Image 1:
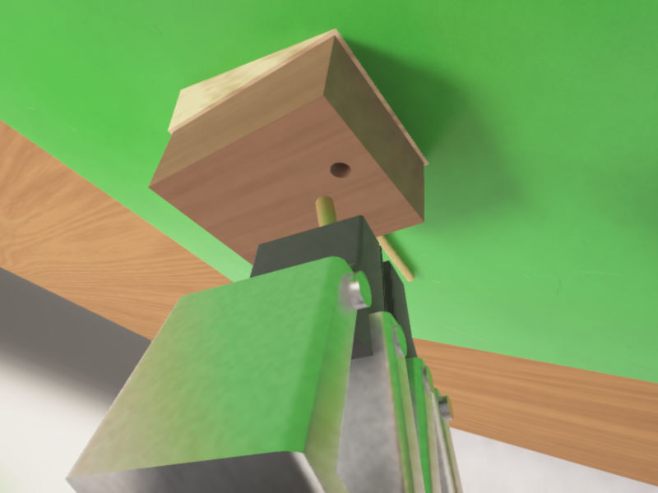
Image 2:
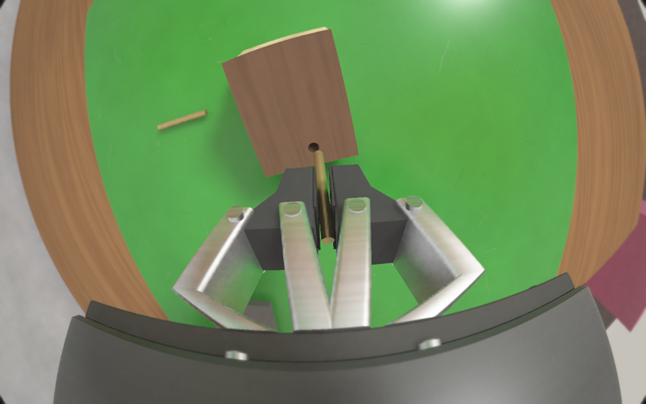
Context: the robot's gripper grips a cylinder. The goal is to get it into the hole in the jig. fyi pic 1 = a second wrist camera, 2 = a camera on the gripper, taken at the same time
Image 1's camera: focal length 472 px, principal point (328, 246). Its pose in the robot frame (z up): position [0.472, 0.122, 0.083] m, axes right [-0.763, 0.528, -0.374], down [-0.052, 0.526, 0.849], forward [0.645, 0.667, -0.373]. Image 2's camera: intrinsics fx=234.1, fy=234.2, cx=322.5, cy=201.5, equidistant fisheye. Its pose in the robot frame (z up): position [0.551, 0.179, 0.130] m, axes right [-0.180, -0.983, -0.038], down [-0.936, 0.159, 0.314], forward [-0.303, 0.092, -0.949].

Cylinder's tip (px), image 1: (324, 202)
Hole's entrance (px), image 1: (340, 170)
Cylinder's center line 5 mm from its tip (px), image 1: (327, 217)
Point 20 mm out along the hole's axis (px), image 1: (331, 237)
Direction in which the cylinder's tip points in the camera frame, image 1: [-0.13, -0.71, 0.69]
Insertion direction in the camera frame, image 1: [0.11, -0.81, 0.58]
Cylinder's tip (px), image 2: (318, 154)
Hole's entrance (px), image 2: (313, 147)
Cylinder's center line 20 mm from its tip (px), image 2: (322, 191)
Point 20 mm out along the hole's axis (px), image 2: (314, 168)
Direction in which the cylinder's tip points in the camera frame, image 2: [-0.09, -0.79, 0.60]
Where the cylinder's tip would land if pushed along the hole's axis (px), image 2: (317, 143)
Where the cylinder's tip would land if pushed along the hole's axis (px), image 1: (330, 166)

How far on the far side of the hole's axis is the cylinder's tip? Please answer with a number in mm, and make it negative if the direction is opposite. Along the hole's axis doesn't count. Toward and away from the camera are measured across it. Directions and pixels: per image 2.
-2.0

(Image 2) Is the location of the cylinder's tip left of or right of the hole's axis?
Right

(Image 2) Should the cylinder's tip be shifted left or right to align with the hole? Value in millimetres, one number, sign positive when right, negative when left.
-1.8

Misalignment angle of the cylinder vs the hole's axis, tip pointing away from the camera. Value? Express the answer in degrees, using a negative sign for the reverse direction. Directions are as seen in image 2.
-16

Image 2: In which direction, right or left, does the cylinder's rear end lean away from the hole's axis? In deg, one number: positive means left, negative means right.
-3

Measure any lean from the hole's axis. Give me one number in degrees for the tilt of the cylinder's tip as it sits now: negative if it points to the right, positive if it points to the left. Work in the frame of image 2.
+3°
